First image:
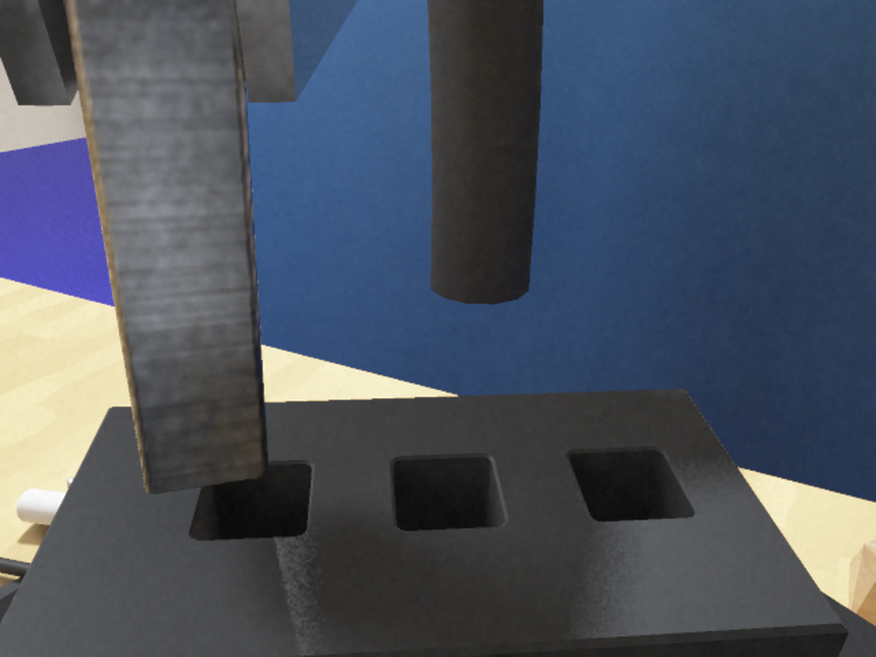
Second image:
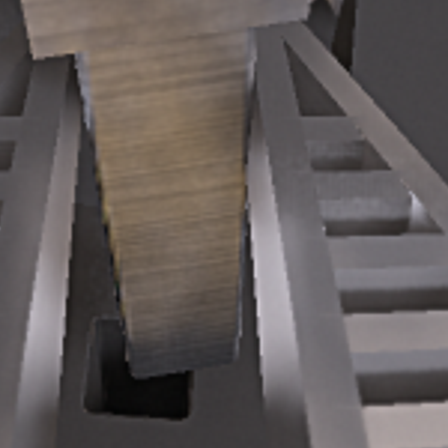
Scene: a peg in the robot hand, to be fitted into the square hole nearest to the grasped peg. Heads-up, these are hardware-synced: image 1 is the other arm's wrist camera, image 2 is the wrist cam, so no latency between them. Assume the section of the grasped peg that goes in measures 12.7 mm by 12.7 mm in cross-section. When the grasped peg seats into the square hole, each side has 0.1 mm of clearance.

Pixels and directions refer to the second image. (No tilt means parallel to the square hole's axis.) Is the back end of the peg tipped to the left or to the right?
left
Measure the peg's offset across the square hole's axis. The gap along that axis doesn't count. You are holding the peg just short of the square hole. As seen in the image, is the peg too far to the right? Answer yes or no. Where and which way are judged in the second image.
Yes
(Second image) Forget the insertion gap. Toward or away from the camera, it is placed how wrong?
Too far away from the camera
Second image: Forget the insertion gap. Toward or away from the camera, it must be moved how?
Toward the camera
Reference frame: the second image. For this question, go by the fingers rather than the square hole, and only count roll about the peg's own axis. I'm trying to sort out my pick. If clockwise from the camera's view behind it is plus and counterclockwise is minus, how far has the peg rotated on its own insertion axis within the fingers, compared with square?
-9°
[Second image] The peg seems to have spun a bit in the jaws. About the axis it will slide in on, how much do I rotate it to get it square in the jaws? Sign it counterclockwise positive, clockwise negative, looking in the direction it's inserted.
-9°
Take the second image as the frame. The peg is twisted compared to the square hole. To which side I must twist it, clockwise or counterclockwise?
Clockwise
